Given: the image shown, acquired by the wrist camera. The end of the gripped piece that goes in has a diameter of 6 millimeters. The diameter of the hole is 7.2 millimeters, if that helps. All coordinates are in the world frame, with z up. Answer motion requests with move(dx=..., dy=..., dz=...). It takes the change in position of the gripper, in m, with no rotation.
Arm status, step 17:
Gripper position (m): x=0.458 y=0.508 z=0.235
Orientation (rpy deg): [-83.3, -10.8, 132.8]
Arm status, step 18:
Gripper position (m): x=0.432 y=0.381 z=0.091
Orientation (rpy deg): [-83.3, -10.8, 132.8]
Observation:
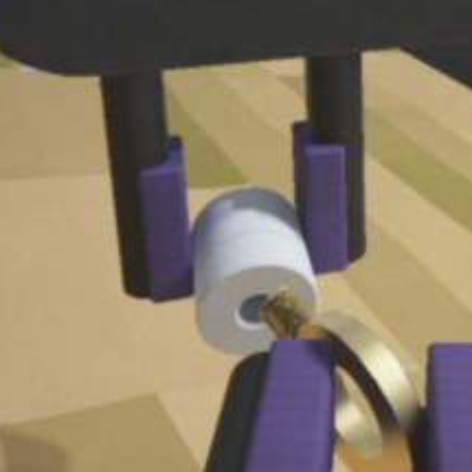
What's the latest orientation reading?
[-83.3, -10.8, 132.8]
